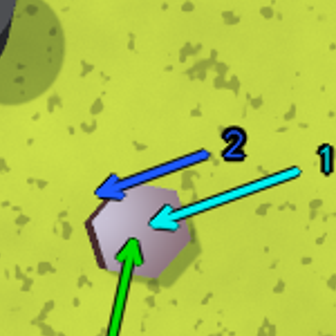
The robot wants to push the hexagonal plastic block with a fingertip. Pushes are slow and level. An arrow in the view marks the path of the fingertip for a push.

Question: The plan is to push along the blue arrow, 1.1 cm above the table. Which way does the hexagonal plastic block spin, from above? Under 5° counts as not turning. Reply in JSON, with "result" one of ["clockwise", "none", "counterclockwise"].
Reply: {"result": "counterclockwise"}
